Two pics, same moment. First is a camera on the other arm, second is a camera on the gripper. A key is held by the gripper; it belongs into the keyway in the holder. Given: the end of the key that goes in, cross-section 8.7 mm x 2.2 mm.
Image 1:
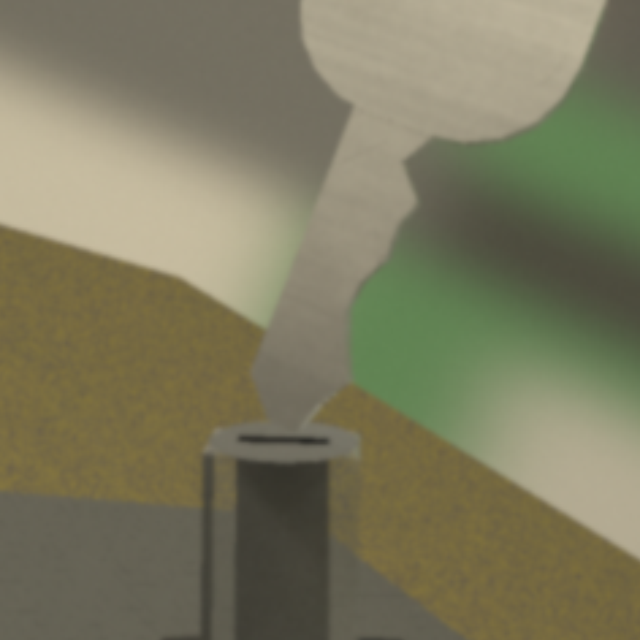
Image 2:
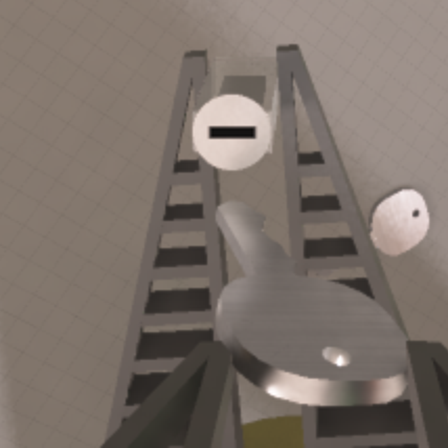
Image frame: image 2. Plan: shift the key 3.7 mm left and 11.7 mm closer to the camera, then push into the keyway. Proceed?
No. Swing the key's tail end 20 degrees left and 7 degrees farther from the camera, pivoting on its tip. Turn it 14 degrees counterclockwise, as seen from its tail end. Then make that move, and push it straight in.
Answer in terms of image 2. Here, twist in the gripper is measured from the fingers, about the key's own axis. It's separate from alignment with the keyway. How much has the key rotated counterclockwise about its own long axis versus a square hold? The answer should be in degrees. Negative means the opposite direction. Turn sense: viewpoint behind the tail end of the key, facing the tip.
-14
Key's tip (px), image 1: (284, 425)
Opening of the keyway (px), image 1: (283, 440)
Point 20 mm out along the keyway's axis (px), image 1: (284, 233)
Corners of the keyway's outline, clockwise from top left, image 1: (239, 435), (330, 438), (329, 445), (236, 442)
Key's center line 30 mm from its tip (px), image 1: (408, 104)
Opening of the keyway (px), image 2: (231, 132)
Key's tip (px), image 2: (234, 207)
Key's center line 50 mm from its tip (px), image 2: (337, 373)
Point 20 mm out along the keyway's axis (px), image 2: (218, 181)
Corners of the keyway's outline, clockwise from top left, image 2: (207, 125), (256, 125), (256, 139), (207, 139)
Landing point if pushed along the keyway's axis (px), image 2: (237, 195)
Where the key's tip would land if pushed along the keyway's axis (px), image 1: (284, 479)
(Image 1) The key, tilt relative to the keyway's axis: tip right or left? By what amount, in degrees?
Left, 21 degrees
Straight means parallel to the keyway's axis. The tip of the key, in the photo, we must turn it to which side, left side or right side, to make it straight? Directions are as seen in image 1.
right
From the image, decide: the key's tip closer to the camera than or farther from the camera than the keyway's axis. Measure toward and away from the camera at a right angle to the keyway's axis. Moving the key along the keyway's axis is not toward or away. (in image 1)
Closer
